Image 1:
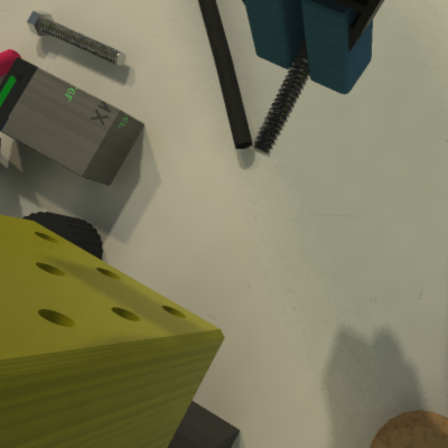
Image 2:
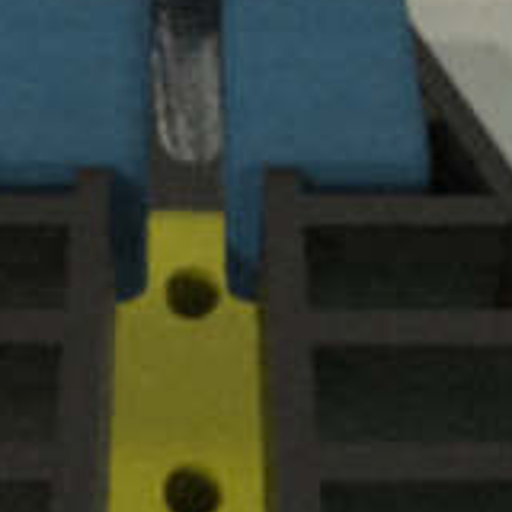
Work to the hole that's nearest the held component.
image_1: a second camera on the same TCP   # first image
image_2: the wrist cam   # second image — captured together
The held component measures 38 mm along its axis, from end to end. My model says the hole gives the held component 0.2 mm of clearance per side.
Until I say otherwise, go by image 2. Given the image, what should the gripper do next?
It's lined up and straight, so guide it straight in.
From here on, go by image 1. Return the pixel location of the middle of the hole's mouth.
(174, 311)
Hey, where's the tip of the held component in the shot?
(259, 152)
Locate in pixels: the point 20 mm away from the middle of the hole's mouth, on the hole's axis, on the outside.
(219, 226)
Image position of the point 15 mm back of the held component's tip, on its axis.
(290, 91)
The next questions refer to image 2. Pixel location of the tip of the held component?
(194, 133)
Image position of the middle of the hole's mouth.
(192, 292)
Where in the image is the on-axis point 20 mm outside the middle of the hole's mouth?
(193, 218)
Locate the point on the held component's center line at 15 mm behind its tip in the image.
(190, 46)
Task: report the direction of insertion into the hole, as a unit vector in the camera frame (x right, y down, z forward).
[0.00, 0.45, 0.89]
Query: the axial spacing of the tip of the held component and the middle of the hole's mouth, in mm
37.8
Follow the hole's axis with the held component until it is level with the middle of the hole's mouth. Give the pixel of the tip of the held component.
(192, 291)
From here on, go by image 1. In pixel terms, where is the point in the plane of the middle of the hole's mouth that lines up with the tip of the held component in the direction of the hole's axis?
(174, 311)
